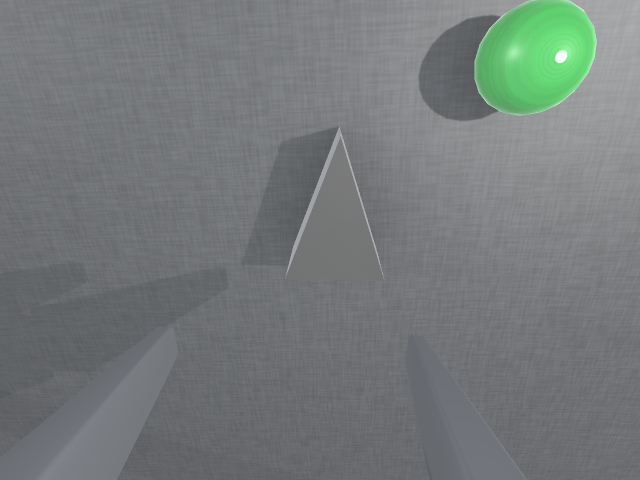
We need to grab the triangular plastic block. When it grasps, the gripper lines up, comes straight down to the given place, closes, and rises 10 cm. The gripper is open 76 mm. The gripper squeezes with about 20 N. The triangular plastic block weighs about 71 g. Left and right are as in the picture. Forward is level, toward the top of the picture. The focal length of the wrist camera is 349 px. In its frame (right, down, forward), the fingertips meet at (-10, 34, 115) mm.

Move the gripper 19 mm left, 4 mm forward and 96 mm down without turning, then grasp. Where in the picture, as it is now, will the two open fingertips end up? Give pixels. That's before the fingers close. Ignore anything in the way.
(211, 222) and (342, 225)

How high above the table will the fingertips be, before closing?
15 mm

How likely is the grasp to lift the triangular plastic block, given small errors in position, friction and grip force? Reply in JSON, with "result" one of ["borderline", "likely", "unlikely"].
{"result": "unlikely"}
